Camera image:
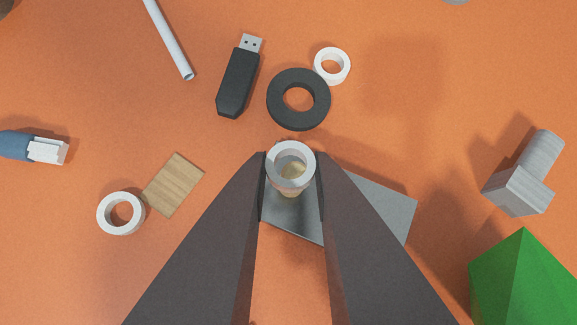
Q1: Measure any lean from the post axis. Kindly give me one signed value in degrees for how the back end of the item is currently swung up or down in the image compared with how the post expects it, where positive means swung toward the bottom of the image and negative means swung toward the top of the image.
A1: -6.7°
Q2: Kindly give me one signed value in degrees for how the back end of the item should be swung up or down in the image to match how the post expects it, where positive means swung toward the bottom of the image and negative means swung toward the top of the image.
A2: +6.7°
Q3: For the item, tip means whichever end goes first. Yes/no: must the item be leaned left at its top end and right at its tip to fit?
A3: no
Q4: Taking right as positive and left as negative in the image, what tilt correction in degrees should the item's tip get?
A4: -5.2°
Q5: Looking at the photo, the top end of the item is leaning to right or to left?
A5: left
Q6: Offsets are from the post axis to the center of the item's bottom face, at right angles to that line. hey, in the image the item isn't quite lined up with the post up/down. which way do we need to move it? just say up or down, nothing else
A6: down
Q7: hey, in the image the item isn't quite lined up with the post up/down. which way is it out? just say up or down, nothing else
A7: up
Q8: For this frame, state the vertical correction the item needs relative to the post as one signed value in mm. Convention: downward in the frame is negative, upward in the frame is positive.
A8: -1 mm
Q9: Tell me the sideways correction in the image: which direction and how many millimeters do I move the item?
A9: Right, 3 mm
